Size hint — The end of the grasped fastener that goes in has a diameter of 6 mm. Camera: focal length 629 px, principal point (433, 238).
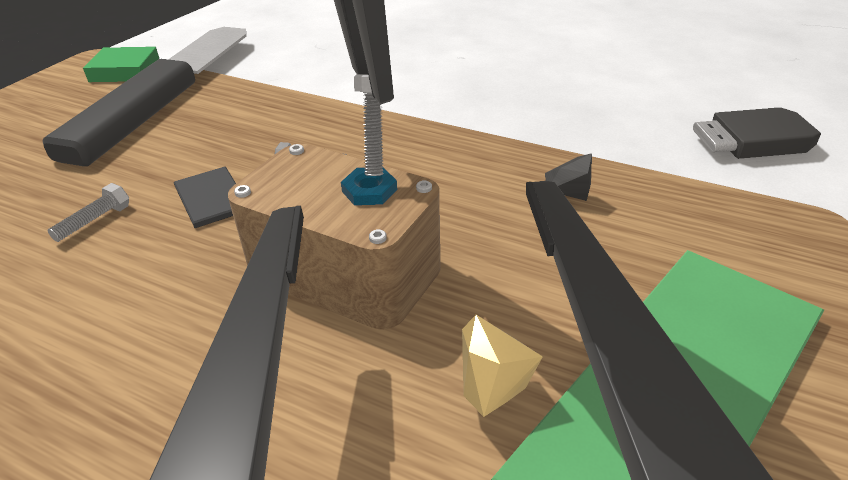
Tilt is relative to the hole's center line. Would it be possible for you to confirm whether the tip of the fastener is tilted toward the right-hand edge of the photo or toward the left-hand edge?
It is tilted toward the left-hand edge.

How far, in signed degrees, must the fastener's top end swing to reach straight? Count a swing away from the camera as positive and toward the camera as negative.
-24.3°

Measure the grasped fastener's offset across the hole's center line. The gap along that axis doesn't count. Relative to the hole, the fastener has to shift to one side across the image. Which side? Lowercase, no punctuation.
left

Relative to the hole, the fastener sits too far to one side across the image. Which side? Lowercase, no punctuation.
right

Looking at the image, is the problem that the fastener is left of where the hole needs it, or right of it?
It's right of it.
